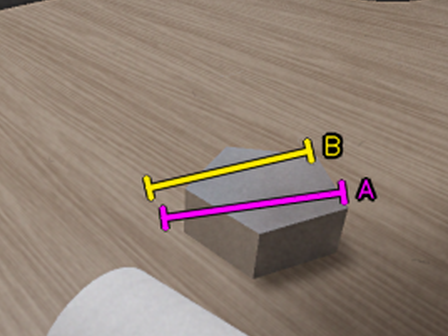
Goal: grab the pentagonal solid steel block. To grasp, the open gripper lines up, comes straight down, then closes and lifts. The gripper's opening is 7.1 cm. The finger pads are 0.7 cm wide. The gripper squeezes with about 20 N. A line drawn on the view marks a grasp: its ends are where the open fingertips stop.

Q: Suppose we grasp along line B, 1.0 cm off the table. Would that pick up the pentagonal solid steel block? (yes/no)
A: no
